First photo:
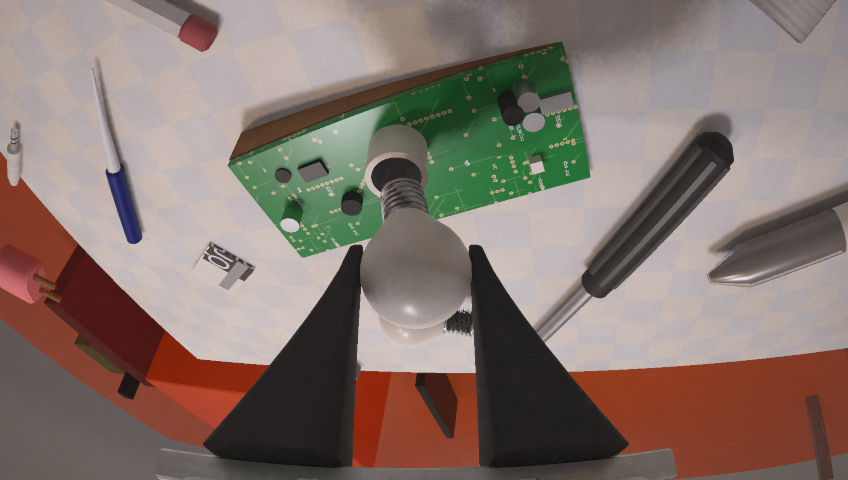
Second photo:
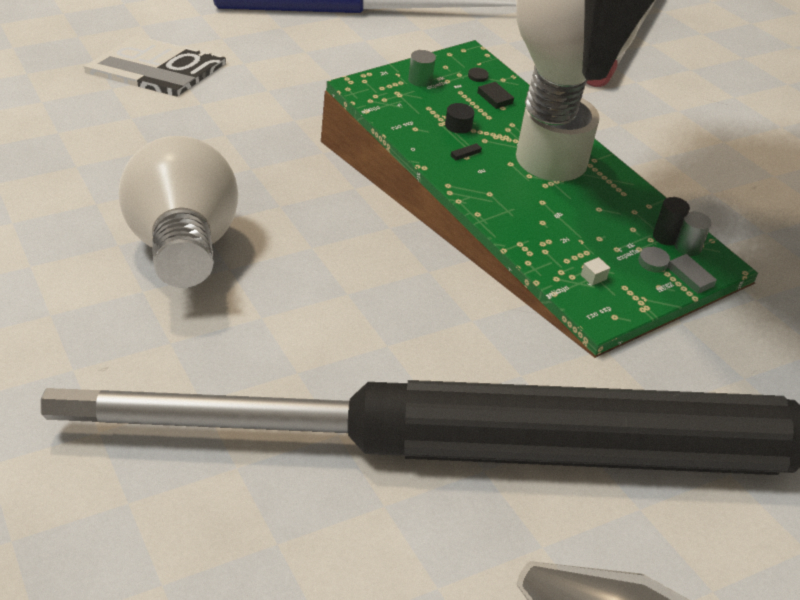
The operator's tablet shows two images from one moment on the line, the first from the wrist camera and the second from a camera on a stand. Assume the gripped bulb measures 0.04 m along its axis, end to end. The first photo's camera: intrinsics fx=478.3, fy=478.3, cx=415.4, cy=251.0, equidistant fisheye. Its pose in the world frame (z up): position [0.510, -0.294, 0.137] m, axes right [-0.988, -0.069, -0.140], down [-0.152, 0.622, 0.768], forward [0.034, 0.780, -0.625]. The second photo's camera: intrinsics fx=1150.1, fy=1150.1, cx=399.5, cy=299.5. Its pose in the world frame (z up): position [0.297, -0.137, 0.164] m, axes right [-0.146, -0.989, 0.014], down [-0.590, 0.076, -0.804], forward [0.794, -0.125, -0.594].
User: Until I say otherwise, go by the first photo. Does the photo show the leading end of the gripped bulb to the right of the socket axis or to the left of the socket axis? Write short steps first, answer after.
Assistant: Leading end at (401, 193), socket at (396, 177)
Gap along the axis ≈ 2.2 mm
Pushed straight in, it lands at (402, 188)
Its miss has a component of 6.1 px to the right
Scale that way ≈ 3.76 px/mm
Offset = 6.1 / 3.76 = 1.6 mm
So: Right
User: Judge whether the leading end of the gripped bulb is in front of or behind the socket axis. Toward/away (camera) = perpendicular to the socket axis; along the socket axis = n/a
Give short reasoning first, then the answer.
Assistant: The first photo: leading end at (401, 193), socket at (396, 177)
The second photo: leading end at (551, 108), socket at (562, 112)
Let g be the gap along the axis, d the offset away from the first photo's camera, and s the offset to the right in the first photo
s ≈ 1.6 mm
In the first photo it looks 4.2 mm out along the axis: 0.63 g + 0.78 d - 0.01 s = 4.2
In the second photo it looks 0.3 mm out along the axis: 0.84 g - 0.21 d - 0.5 s = 0.3
Solving: g = 2.2 mm, d = 3.6 mm
So: Behind
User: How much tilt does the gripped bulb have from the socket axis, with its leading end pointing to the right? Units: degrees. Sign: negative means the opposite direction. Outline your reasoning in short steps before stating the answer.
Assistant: Leading end at (401, 193)
30 mm back along its center line: (417, 283)
If it were straight, that would be at (399, 282)
The difference has a component of 18.6 px to the right
At about 4.5 px/mm, that's 18.6 / 4.5 = 4.1 mm
Its tail end leans asin(4.1 / 30) = 8° that way, so its leading end points to the left
So: -8
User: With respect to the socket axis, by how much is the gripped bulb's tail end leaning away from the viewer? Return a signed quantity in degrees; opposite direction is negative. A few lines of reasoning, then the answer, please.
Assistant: If it were straight, the gripped bulb would be seen about 41° from end-on
It's seen about 42° from end-on
Its tail end leans 42 - 41 = 1° away from the viewer, so its leading end points toward the viewer
So: 1
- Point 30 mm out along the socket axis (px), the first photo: (392, 264)
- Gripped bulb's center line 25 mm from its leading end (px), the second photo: (576, 17)
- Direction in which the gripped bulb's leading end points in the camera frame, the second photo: [-0.11, 0.62, 0.78]
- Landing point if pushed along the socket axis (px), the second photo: (549, 116)
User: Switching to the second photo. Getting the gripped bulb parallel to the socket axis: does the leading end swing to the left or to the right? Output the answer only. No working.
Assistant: Right
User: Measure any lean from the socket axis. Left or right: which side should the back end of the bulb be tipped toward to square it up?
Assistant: Left
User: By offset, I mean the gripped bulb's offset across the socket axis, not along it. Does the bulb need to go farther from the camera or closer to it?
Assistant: Farther from the camera, by 2.8 mm.
